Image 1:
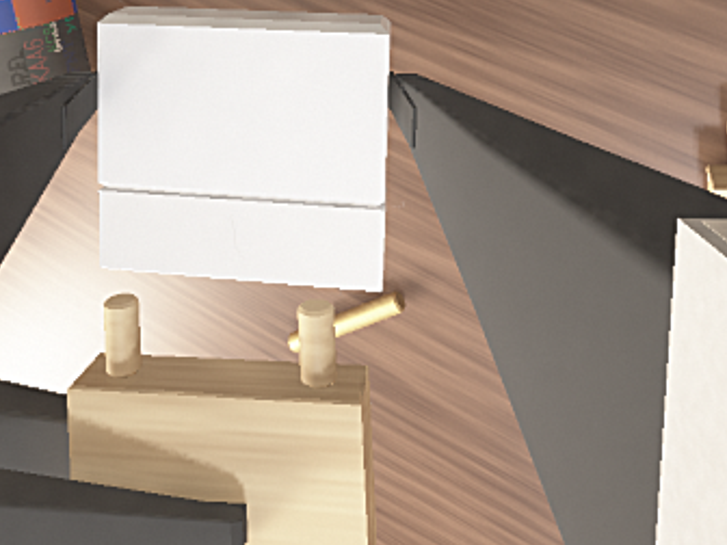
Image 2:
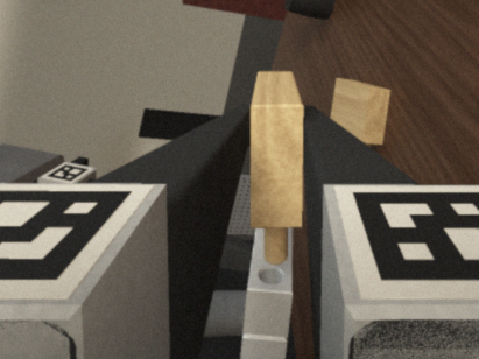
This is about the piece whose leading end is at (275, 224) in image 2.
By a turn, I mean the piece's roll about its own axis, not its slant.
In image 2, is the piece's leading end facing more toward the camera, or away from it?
away

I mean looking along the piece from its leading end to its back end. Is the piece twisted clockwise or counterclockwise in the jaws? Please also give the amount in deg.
clockwise, 3 degrees

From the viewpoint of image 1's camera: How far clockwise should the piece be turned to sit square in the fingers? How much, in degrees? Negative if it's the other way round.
-3
